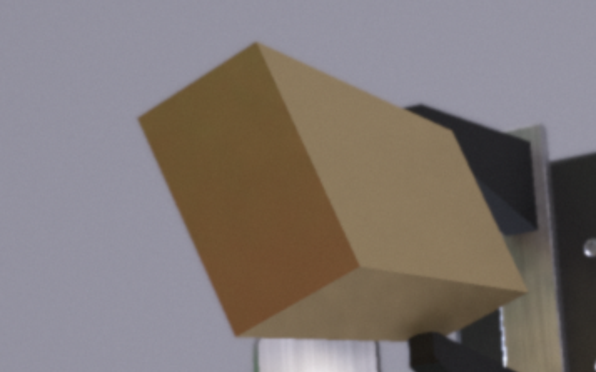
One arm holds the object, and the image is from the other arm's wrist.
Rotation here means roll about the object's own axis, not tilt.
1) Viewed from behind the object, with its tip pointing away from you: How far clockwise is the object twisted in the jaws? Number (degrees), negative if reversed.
18
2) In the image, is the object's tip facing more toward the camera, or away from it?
toward
